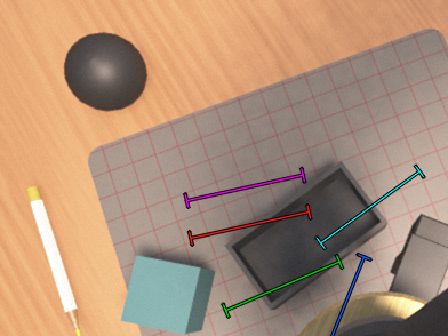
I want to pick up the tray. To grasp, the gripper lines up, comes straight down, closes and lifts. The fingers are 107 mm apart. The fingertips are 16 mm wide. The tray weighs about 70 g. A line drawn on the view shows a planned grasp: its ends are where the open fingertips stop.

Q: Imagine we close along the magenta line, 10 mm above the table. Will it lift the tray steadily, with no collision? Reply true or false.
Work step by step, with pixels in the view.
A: Open fingertips: (186, 200) and (303, 175)
Way in: clear.
Between the pads: nothing. They close 10 mm to the side of it.
Answer: false
